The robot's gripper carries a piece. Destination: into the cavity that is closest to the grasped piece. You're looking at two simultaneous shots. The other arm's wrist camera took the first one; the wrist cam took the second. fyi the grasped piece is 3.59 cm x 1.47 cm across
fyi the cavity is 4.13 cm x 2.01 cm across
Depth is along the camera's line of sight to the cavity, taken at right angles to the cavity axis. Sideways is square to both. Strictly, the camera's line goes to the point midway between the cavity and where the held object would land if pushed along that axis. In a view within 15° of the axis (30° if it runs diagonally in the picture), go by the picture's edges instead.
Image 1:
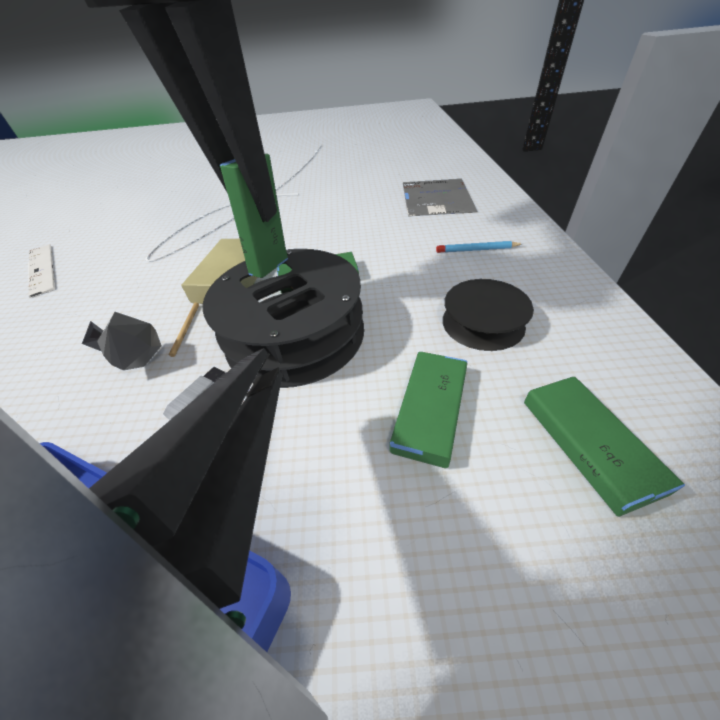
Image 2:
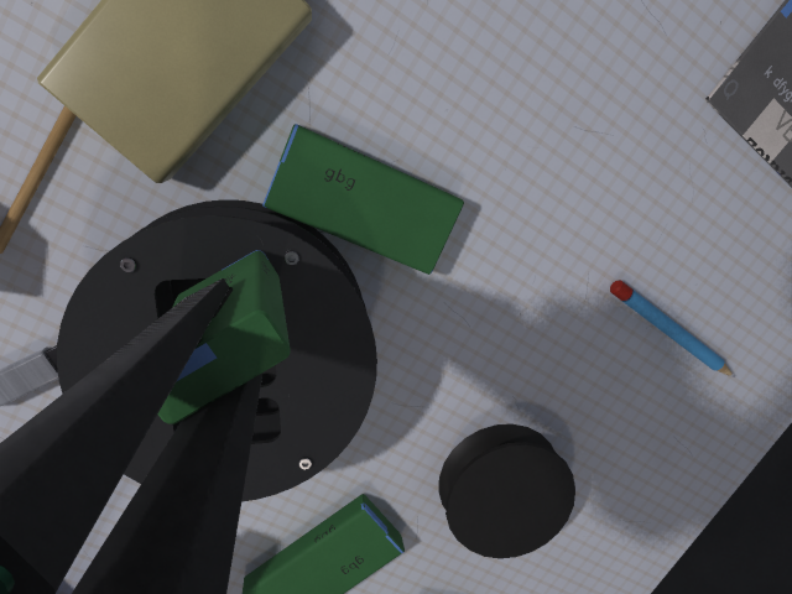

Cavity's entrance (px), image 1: (266, 274)
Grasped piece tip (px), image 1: (269, 266)
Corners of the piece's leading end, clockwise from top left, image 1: (248, 274), (275, 256), (288, 259), (262, 278)
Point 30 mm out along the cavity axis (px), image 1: (255, 239)
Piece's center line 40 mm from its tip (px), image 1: (258, 217)
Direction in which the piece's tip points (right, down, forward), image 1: [0.02, 0.72, 0.69]
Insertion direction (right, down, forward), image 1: [0.07, 0.68, 0.73]
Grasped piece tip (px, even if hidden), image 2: (228, 288)
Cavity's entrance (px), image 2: (214, 304)
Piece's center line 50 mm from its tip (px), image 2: (221, 332)
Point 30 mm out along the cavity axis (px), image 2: (200, 331)
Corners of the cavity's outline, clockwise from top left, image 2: (152, 280), (268, 275), (272, 326), (159, 333)
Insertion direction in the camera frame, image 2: [-0.14, -0.30, 0.94]
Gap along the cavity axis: 1.6 mm
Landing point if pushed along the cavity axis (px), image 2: (229, 287)
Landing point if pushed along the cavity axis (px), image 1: (269, 268)
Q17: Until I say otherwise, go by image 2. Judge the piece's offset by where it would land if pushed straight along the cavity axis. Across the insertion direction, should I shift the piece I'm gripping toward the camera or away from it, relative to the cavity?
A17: I should shift it away from the camera.
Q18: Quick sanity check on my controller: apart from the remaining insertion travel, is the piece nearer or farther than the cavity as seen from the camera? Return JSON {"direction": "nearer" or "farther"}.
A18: {"direction": "nearer"}
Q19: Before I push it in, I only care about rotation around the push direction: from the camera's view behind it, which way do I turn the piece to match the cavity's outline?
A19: Clockwise
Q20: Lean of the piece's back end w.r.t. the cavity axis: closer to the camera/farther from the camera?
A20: Closer
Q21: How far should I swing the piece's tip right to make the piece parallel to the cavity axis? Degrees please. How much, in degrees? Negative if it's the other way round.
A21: 3.5
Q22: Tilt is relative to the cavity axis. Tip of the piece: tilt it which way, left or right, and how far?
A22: 3.5° to the right
